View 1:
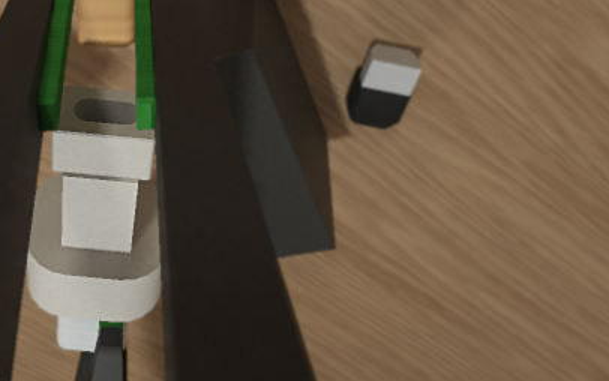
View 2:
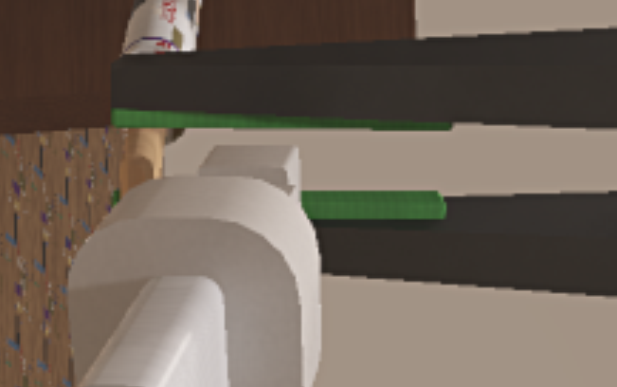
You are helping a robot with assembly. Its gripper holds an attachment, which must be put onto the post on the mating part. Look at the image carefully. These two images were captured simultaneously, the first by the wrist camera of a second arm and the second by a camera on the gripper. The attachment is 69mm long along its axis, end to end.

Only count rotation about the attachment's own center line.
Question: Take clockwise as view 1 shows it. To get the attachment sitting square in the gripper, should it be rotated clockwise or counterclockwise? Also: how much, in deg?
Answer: 3° counterclockwise
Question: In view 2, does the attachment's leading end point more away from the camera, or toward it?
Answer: Away
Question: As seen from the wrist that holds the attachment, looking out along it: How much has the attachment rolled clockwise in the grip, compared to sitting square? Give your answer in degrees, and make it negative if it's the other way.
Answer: -3
